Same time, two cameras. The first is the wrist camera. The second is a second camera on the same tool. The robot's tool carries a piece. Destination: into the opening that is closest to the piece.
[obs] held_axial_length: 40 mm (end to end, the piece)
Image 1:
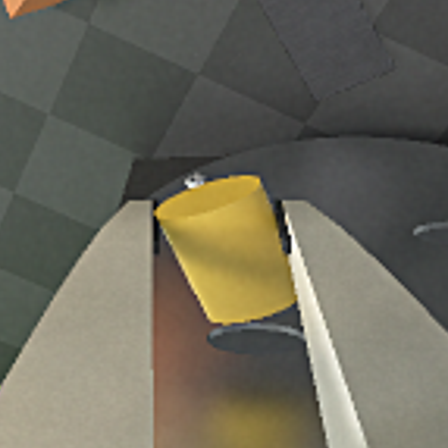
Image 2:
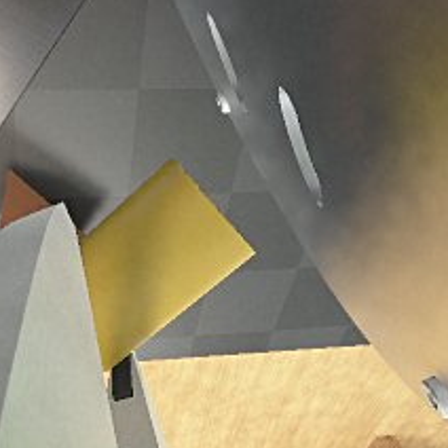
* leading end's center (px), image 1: x=255, y=303
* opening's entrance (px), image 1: x=255, y=338
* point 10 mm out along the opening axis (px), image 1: x=252, y=312
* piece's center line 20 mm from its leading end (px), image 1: x=232, y=252
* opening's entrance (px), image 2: x=301, y=151
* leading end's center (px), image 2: x=216, y=207
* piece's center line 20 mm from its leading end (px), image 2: x=136, y=275
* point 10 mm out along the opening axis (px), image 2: x=252, y=177
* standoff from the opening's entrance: 19 mm
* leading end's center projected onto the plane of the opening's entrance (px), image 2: x=311, y=158
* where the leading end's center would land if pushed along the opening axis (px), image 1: x=261, y=353
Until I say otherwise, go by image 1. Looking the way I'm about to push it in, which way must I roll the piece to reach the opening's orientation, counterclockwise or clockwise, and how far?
Clockwise, 10°.
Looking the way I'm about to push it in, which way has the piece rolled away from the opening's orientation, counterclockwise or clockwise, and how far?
Counterclockwise, 10°.
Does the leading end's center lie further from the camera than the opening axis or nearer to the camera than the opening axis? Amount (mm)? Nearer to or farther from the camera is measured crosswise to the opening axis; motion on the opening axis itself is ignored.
nearer, 5 mm
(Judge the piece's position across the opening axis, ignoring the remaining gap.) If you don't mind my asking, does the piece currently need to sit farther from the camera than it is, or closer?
farther
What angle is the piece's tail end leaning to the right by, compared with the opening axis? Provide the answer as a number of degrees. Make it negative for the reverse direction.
-13
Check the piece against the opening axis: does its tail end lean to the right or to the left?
left
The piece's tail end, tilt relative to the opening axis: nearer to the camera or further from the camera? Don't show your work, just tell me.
nearer
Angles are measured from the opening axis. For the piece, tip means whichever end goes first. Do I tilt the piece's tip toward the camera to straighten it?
Yes.
